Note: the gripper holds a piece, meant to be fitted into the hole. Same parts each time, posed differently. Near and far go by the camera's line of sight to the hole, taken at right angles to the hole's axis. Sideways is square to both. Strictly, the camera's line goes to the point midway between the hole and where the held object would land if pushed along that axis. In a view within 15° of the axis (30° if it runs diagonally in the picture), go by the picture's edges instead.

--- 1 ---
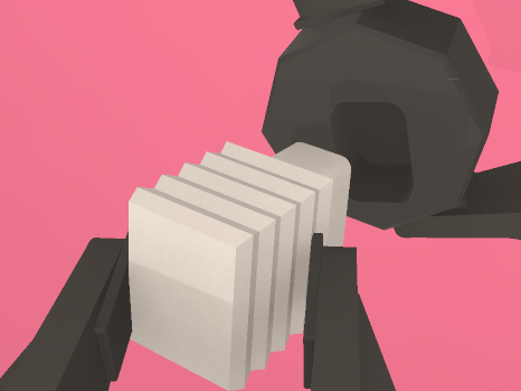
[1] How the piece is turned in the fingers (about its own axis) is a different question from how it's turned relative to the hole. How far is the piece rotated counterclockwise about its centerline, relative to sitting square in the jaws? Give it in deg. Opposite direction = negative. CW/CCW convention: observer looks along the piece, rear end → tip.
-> -4
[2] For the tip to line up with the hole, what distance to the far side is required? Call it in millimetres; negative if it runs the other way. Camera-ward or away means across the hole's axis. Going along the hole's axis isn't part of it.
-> -3
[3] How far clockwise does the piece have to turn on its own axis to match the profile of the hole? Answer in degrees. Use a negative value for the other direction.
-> -11
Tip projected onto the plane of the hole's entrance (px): [342, 152]

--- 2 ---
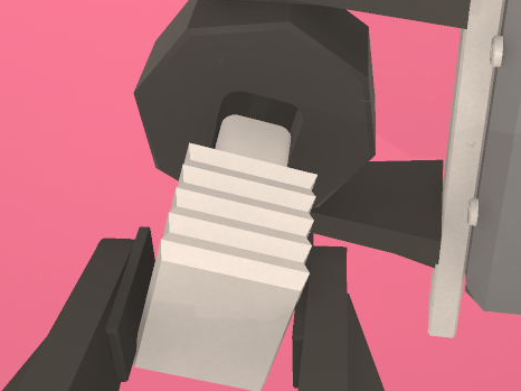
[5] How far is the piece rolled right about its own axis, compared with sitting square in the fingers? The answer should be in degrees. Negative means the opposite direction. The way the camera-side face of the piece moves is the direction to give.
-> 15
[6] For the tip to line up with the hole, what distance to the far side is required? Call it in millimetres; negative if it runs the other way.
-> 1
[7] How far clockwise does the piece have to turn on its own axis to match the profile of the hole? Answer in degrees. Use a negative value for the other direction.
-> 0
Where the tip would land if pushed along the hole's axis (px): [251, 141]

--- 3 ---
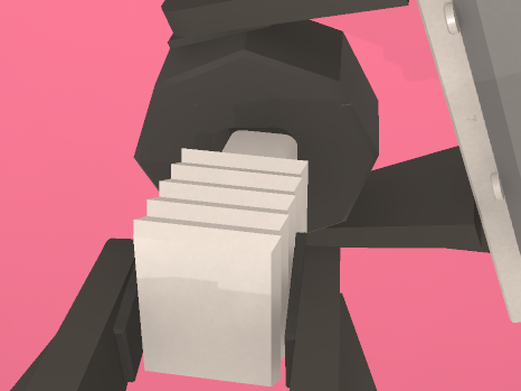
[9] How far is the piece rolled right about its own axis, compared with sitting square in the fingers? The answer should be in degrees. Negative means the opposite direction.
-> 0
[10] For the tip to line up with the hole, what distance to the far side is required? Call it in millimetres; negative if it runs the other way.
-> 3
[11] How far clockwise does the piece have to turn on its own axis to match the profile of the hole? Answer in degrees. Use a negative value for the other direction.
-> -3
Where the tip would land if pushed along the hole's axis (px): [266, 166]
